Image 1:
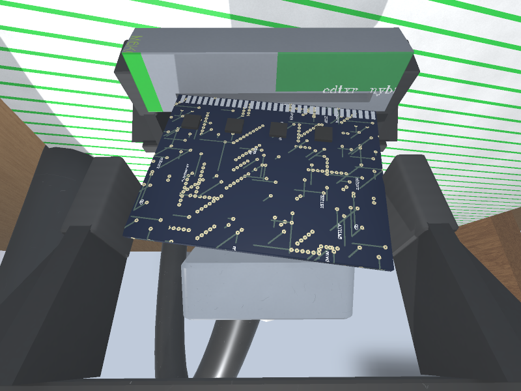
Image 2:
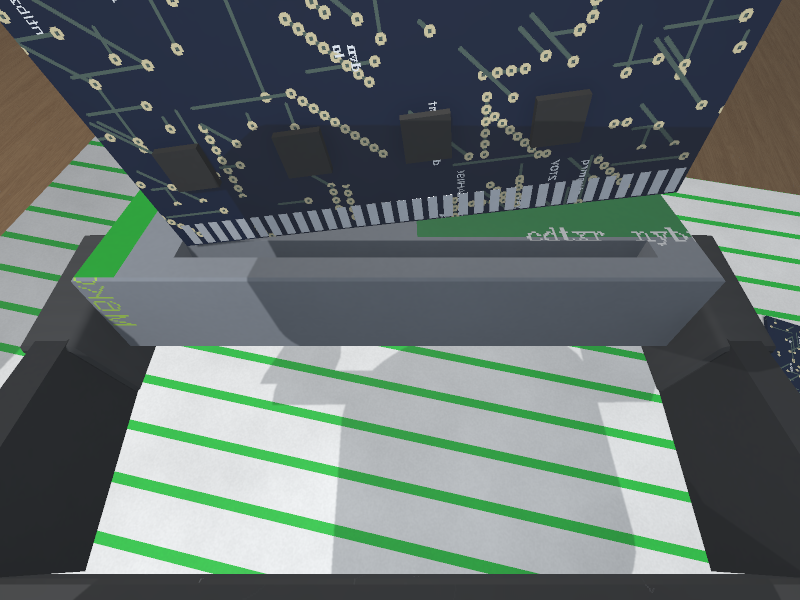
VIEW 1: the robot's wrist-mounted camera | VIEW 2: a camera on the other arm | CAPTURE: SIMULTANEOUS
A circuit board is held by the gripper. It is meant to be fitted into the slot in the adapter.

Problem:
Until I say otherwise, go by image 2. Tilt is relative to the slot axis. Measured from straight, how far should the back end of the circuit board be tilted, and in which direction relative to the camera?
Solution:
5°, away from the camera

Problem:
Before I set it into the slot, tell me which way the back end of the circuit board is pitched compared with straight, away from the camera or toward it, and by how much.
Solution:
Toward the camera by 5°

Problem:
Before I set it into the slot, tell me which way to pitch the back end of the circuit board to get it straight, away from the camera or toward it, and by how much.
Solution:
Away from the camera by 5°

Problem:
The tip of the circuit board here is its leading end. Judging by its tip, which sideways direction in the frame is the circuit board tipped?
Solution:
Right

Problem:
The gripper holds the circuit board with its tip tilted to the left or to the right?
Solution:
The tip is tilted to the right.

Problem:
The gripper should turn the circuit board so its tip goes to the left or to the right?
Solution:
So the tip goes to the left.

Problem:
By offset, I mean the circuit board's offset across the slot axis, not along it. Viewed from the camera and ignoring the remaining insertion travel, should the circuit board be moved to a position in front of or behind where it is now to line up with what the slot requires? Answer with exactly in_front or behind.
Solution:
in_front

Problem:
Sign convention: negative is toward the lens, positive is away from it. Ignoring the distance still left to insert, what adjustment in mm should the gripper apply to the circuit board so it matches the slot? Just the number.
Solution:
-1.0
